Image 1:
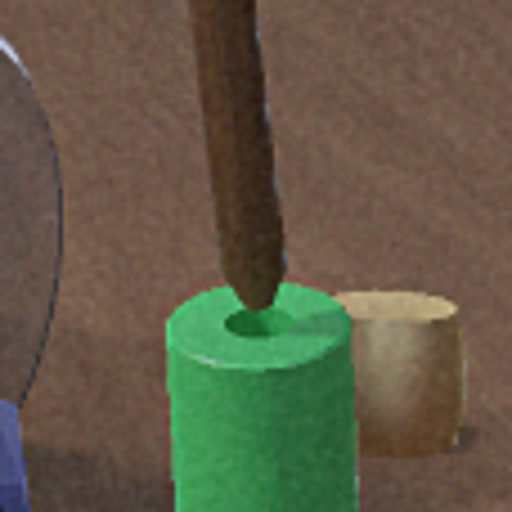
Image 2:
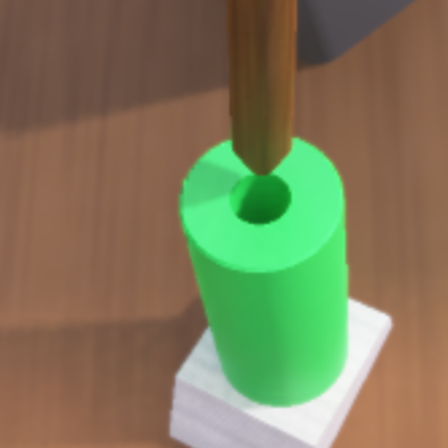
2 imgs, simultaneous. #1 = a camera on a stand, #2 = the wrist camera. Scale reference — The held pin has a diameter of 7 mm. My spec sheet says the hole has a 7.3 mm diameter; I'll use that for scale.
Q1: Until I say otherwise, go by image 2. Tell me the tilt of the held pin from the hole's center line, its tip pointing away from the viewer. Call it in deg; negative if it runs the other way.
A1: -2
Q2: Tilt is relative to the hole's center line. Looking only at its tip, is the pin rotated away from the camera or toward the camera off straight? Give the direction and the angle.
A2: Toward the camera, 2°
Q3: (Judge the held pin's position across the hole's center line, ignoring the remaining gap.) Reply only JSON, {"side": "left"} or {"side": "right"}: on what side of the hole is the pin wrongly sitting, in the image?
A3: {"side": "right"}
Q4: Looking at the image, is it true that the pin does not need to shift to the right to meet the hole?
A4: Yes
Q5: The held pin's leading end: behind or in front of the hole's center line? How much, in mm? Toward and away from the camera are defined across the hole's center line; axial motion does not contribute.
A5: Behind, 2 mm
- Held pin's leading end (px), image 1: (258,303)
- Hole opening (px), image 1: (259,322)
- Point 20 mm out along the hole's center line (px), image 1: (251,149)
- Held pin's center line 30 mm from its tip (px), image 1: (227,50)
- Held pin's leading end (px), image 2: (261,164)
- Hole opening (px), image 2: (260,198)
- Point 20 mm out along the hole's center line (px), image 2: (244,96)
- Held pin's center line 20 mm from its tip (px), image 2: (261,48)
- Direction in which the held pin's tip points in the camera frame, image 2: [0.00, 0.70, 0.72]
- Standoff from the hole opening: 4 mm
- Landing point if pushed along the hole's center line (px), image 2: (264,180)
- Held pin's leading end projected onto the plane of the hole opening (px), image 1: (260,333)
